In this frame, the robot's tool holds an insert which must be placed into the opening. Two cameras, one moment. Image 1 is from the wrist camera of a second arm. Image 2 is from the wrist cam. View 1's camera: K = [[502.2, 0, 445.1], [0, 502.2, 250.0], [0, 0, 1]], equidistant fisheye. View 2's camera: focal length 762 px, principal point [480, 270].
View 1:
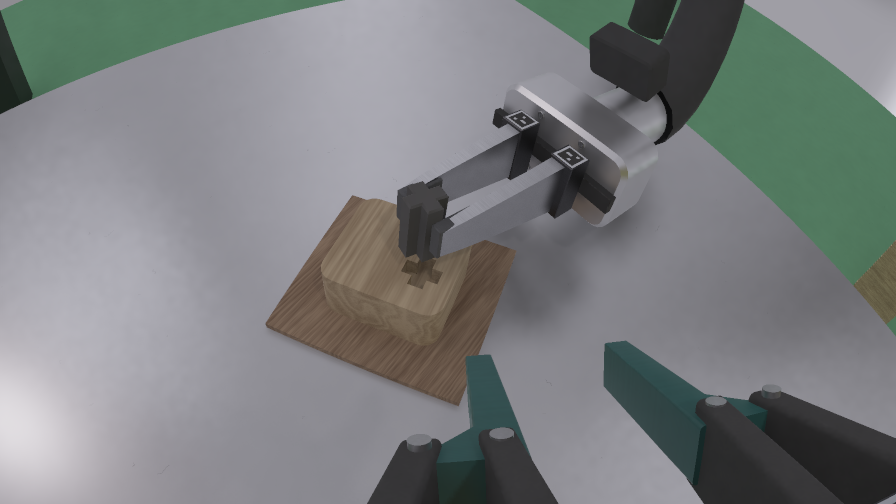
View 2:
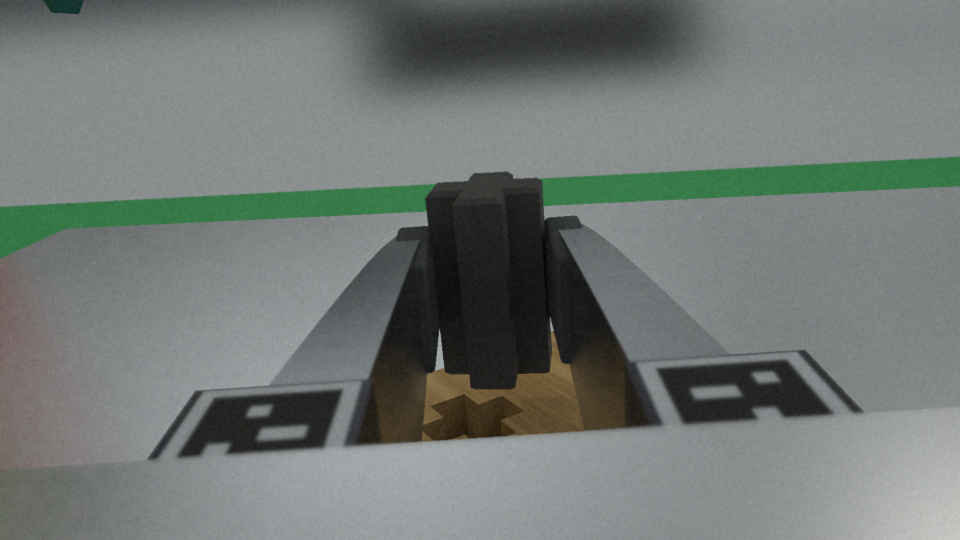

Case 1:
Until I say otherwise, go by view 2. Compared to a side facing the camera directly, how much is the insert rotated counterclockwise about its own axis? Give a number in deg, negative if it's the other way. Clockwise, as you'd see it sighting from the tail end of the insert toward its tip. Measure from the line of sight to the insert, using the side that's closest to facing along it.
-9

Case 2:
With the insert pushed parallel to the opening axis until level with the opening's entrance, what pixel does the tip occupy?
[503, 422]

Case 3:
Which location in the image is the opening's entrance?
[471, 418]

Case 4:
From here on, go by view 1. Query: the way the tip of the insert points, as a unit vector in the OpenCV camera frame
[-0.12, 0.63, 0.77]

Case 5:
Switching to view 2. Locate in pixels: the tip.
[499, 366]

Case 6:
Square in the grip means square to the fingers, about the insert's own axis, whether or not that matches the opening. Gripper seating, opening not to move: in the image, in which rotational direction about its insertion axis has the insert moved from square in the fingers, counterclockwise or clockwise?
Clockwise

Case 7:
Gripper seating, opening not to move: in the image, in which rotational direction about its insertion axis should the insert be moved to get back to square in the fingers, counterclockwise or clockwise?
Counterclockwise

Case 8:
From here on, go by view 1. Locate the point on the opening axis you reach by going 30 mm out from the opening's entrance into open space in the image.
[425, 238]

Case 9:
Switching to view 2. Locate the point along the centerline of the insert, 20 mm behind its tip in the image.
[492, 279]

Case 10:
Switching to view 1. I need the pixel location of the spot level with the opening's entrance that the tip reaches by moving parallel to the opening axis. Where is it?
[418, 261]

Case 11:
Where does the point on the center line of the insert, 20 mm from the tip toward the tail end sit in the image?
[422, 222]

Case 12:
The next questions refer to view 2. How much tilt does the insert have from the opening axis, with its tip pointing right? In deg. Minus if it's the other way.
0

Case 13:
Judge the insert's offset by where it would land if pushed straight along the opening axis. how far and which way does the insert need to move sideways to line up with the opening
7.1 mm left

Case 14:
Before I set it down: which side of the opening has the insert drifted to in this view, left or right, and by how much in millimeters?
Right, 7.1 millimeters

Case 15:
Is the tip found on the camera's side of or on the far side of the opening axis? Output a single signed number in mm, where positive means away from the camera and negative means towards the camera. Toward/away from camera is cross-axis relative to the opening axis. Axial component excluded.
-2.8

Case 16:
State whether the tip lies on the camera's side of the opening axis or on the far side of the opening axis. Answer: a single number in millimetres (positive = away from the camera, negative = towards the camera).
-2.8

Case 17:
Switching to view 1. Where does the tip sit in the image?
[419, 246]

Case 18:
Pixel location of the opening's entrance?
[421, 271]

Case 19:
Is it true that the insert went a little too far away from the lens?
Yes
